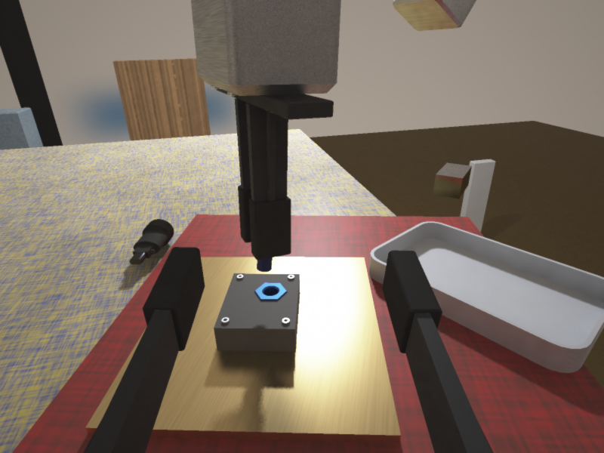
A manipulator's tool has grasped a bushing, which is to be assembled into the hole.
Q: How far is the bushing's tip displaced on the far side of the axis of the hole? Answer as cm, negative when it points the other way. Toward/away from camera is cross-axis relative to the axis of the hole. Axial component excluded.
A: -0.4
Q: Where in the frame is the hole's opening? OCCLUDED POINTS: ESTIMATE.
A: (270, 290)
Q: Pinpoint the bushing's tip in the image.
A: (264, 268)
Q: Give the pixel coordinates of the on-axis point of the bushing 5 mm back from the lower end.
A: (264, 261)
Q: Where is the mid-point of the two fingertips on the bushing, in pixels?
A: (264, 244)
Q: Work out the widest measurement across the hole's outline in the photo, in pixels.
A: 15
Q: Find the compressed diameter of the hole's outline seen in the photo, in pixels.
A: 9
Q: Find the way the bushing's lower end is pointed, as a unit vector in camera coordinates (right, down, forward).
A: [-0.10, 0.92, 0.39]
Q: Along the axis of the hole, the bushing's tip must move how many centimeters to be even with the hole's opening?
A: 2.0 cm
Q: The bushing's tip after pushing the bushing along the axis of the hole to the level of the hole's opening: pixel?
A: (266, 295)
